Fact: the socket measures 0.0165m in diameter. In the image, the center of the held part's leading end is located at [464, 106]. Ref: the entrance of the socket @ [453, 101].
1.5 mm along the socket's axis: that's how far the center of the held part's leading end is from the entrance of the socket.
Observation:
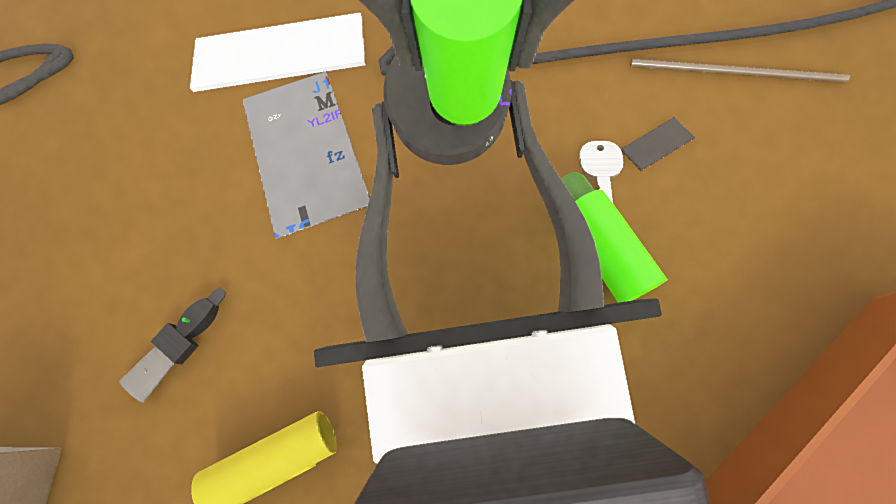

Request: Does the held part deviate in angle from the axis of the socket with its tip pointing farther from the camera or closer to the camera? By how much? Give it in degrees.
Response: 0°
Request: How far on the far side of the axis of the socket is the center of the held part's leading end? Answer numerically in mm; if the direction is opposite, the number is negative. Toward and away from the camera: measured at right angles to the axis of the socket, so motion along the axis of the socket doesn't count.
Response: -2.3
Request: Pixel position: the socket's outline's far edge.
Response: [453, 78]
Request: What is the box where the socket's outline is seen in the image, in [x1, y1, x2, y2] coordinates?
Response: [430, 78, 477, 125]
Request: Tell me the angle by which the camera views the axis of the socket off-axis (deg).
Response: 21
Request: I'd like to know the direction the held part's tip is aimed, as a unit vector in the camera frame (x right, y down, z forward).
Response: [0.03, 0.03, 1.00]
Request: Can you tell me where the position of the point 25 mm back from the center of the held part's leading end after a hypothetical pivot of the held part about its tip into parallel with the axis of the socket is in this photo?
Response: [465, 73]
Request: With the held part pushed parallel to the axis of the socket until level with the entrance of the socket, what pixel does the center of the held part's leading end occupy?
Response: [464, 108]
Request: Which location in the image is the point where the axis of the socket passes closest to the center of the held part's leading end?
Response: [453, 100]
